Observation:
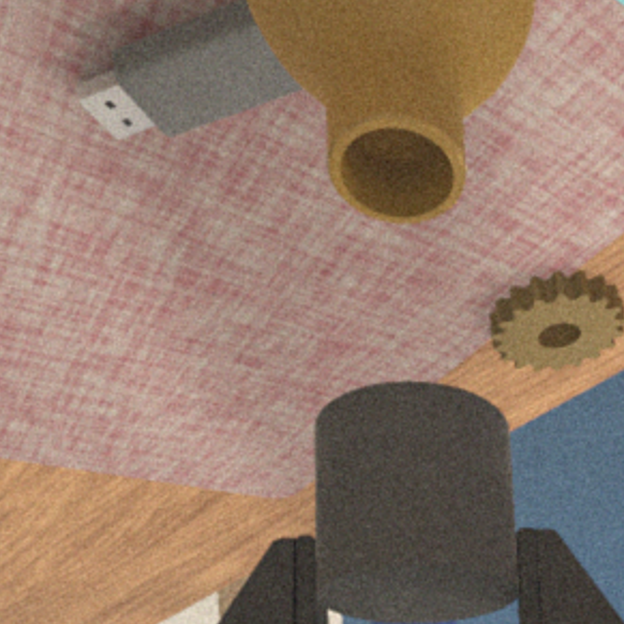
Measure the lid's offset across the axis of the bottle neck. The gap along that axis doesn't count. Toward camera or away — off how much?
5 mm toward the camera.

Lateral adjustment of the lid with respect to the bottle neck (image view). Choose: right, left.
Left
